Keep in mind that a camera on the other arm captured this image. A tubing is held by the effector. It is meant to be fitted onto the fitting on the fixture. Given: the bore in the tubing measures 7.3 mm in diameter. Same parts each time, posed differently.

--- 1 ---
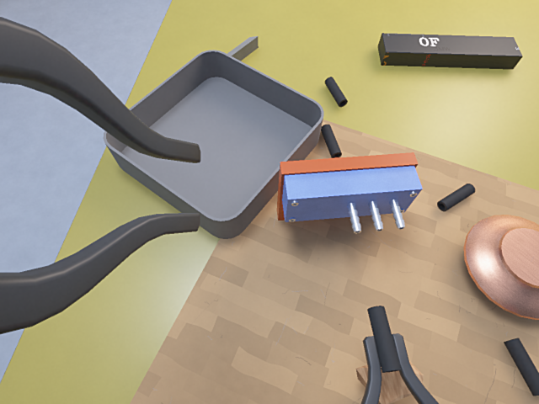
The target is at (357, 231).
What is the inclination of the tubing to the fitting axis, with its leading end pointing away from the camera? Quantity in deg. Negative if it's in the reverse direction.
2.6
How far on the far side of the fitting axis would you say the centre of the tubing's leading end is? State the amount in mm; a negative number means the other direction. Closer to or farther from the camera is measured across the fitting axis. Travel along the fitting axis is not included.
2
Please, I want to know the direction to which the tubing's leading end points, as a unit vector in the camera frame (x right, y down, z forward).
[-0.10, -0.85, 0.52]

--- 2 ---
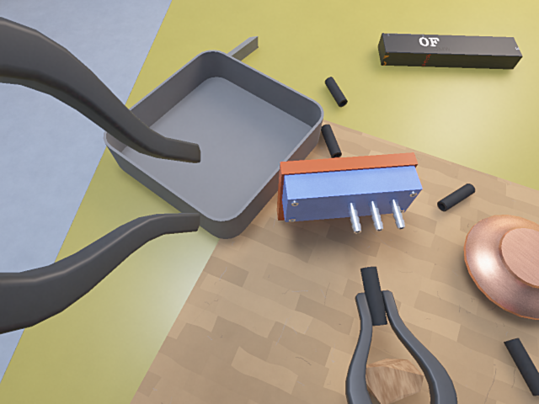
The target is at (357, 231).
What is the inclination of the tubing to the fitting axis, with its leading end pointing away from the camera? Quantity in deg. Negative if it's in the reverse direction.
-11.6
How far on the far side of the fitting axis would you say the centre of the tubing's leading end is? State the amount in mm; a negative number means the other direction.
1
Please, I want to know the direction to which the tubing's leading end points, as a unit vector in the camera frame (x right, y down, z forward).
[-0.11, -0.95, 0.29]

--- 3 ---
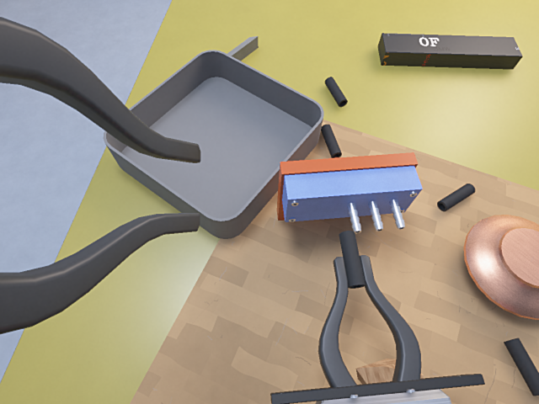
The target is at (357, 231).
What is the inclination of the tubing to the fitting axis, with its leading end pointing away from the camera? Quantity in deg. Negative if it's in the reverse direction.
-2.0
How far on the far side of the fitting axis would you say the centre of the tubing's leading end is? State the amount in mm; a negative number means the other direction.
-7
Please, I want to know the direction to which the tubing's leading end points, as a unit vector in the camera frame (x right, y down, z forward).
[-0.08, -0.89, 0.45]

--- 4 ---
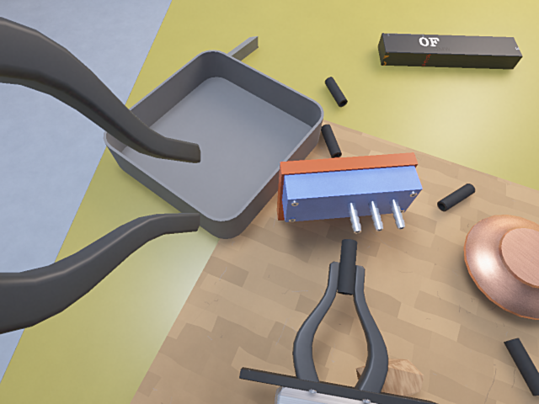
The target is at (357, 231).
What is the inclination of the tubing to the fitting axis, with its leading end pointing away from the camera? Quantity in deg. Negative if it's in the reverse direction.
-3.2
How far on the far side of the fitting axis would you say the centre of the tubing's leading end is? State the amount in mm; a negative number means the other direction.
3
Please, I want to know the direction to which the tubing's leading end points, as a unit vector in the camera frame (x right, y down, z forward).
[0.16, -0.92, 0.36]

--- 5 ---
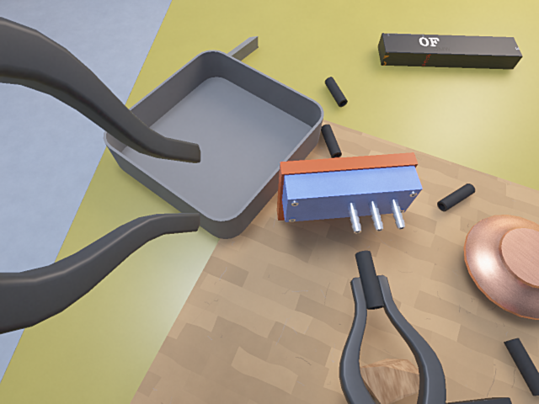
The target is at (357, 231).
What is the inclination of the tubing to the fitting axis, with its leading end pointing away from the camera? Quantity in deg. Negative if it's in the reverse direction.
0.0
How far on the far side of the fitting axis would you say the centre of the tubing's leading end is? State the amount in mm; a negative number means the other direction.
0
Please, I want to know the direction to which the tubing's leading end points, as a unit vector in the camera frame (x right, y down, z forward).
[-0.10, -0.87, 0.48]

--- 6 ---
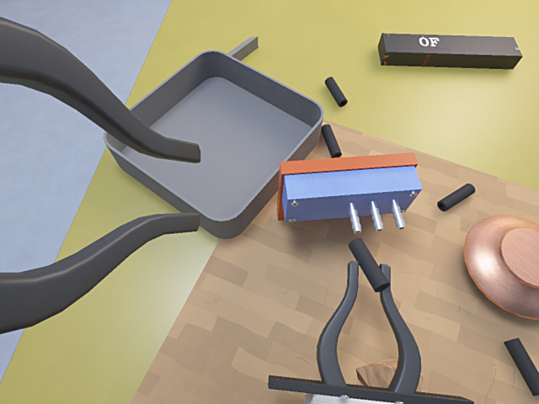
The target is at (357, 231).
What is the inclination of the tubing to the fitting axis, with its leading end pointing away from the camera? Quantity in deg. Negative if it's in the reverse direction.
7.8
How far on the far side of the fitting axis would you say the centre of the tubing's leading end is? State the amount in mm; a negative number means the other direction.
2
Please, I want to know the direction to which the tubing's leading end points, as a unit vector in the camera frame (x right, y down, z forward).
[-0.32, -0.71, 0.63]

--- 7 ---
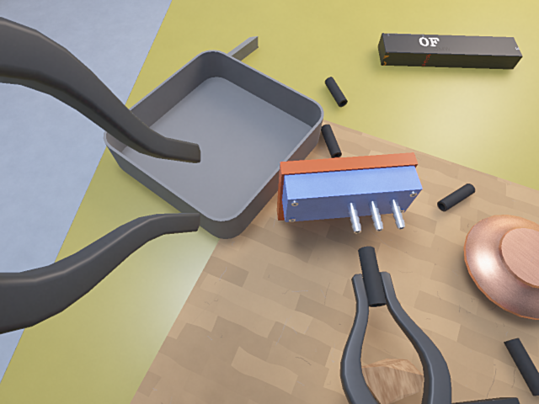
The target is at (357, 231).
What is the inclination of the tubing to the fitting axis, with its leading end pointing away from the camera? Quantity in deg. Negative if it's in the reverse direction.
1.3
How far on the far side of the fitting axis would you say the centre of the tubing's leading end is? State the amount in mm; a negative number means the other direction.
-7
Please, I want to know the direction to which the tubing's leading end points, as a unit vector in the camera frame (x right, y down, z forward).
[-0.05, -0.87, 0.49]

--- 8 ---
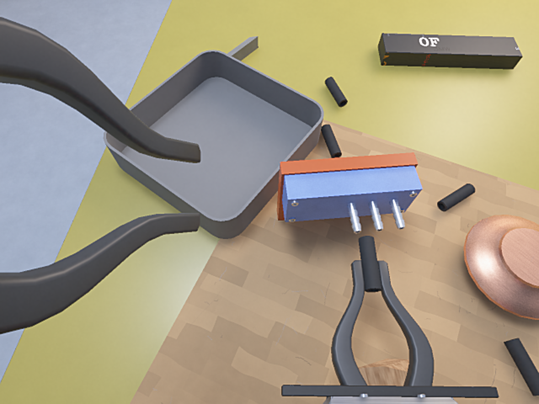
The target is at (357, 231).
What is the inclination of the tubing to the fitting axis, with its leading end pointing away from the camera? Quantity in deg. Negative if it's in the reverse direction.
2.3
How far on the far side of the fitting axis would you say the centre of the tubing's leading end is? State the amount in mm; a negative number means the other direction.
4
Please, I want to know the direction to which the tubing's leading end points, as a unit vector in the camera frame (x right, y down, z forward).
[0.01, -0.87, 0.49]
